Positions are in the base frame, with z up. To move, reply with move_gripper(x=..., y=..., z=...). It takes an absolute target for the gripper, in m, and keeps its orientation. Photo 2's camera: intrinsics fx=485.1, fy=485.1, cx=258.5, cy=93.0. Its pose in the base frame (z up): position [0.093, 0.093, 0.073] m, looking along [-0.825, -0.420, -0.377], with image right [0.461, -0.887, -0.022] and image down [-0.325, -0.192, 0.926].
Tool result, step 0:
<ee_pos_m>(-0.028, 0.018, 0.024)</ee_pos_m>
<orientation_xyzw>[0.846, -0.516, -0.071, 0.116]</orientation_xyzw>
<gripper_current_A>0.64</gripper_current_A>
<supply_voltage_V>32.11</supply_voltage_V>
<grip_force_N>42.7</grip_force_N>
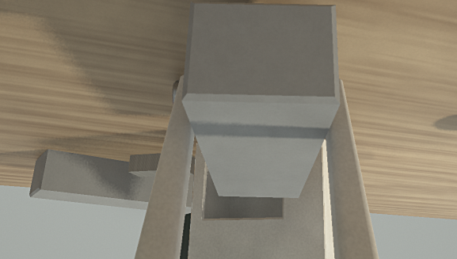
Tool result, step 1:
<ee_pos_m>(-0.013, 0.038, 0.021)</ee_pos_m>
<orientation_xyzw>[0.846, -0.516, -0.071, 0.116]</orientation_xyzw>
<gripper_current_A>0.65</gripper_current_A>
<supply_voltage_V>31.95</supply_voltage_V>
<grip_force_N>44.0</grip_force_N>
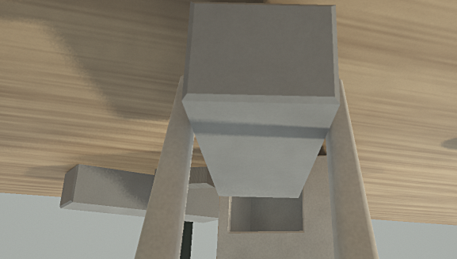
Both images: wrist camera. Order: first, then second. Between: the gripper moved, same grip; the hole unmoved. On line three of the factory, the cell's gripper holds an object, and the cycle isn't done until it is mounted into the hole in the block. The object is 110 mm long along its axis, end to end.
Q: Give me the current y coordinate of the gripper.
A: 0.038

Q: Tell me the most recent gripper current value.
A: 0.65 A

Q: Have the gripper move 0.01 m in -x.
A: move_gripper(x=-0.023, y=0.038, z=0.021)
